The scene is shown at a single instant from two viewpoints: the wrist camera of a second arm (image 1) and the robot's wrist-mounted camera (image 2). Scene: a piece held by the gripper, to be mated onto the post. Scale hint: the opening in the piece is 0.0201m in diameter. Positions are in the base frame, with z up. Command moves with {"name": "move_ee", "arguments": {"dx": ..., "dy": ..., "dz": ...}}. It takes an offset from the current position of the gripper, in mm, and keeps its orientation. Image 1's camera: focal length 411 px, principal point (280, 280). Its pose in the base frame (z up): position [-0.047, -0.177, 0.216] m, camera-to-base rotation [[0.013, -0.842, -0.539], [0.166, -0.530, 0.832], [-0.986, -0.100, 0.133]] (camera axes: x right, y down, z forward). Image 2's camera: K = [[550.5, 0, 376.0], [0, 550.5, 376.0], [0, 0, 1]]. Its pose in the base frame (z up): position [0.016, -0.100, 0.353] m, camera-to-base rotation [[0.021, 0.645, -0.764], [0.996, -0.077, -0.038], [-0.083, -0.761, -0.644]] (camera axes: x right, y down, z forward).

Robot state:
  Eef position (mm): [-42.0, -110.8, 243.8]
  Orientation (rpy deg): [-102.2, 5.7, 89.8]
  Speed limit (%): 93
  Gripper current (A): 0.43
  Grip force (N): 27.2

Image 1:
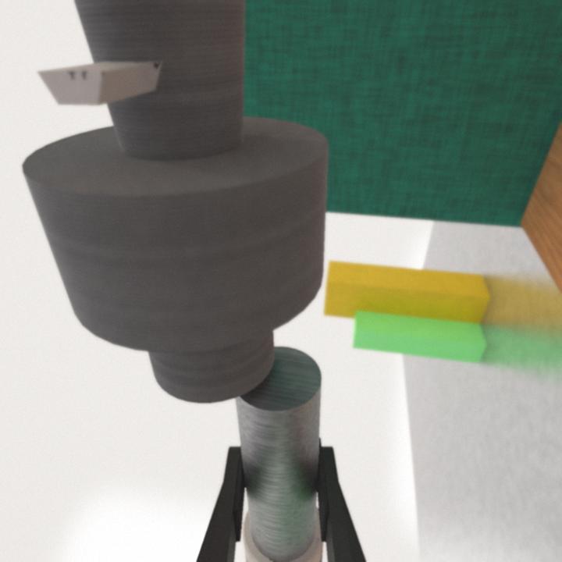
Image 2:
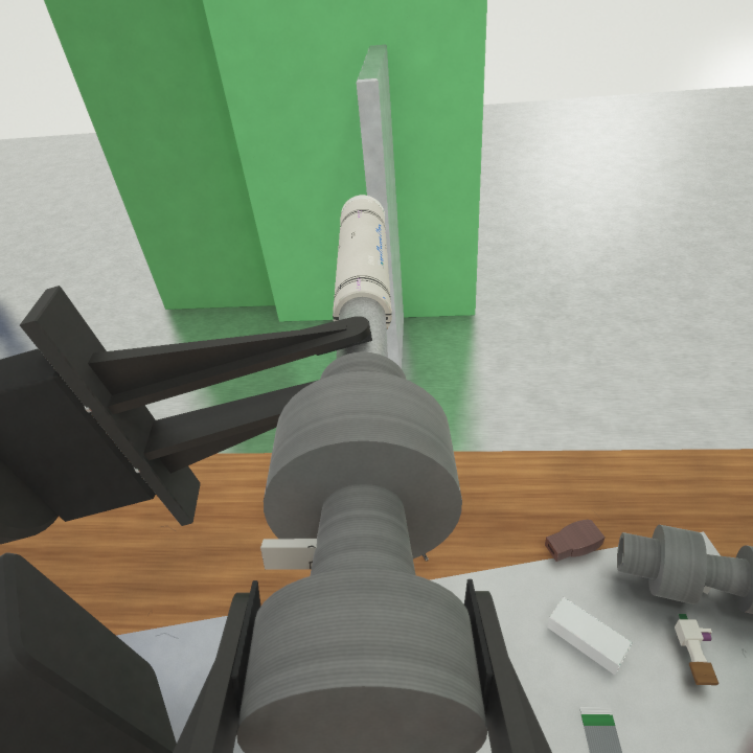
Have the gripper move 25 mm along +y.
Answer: {"name": "move_ee", "arguments": {"dx": 0.0, "dy": 25.0, "dz": 0.0}}
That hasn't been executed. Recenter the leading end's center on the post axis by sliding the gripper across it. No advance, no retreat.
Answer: {"name": "move_ee", "arguments": {"dx": 0.5, "dy": -1.9, "dz": -14.7}}
